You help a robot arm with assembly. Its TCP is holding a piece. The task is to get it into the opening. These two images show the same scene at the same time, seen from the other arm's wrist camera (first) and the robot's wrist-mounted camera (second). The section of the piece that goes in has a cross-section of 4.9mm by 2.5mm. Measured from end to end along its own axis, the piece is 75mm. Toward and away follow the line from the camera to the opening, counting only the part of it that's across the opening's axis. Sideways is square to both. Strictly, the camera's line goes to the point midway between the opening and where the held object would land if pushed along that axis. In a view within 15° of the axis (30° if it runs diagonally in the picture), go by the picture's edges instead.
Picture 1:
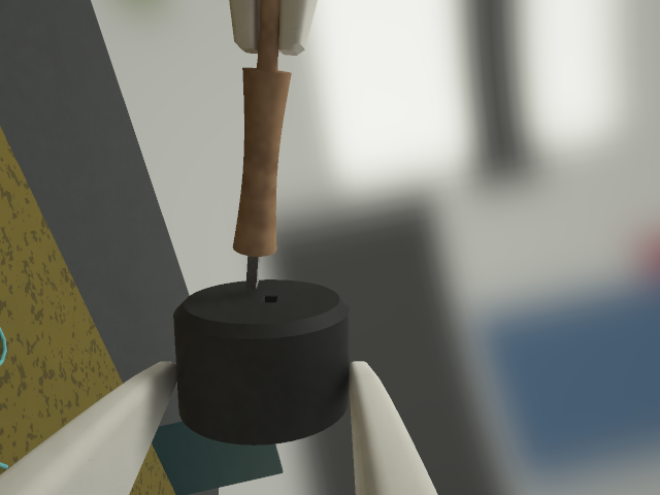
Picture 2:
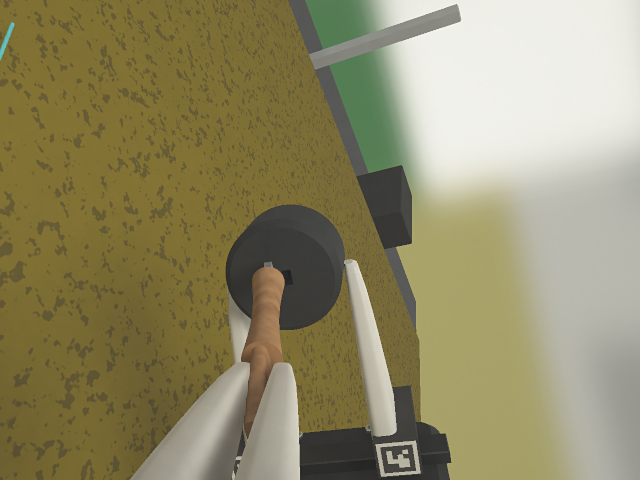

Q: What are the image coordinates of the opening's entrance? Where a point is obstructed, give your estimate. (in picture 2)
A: [287, 278]
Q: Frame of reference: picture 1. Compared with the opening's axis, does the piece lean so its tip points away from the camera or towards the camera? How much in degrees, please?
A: Away, 10°
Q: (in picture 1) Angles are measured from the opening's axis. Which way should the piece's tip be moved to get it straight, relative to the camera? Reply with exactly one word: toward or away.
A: toward
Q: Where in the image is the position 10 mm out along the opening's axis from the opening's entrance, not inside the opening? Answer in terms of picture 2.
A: [282, 288]
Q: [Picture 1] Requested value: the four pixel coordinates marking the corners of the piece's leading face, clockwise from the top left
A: [248, 281], [258, 282], [255, 290], [245, 289]
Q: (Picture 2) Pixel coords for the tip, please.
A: [269, 268]
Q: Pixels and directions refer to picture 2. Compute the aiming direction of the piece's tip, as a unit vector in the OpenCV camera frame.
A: [-0.05, -0.41, 0.91]
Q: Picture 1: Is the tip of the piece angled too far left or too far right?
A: Too far left
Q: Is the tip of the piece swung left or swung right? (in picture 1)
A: It's swung left.
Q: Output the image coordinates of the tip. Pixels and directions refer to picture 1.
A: [252, 285]
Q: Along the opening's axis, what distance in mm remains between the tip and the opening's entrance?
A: 1.8 mm
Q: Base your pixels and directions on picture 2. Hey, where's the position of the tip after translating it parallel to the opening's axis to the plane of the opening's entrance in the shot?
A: [270, 266]
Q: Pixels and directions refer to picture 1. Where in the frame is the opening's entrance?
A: [270, 298]
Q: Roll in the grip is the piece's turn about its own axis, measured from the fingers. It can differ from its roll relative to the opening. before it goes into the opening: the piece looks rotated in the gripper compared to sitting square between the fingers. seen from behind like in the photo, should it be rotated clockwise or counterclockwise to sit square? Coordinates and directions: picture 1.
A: clockwise
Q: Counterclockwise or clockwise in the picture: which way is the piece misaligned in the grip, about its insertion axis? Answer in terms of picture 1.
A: counterclockwise
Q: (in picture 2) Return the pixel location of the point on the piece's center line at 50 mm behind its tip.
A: [262, 360]
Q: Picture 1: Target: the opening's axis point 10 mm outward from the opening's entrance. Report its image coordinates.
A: [269, 256]
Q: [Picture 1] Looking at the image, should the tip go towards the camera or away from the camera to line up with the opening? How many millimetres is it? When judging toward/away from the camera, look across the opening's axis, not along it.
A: Towards, 5.5 mm
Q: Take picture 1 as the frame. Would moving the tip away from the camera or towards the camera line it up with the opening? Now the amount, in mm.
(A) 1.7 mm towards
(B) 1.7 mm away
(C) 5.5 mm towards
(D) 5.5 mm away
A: C
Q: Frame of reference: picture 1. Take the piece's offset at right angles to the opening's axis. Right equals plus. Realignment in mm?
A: 4.1 mm
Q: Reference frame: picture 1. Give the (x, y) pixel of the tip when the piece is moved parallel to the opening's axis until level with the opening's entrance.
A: [252, 293]
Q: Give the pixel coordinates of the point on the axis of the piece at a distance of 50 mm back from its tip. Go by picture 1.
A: [267, 69]
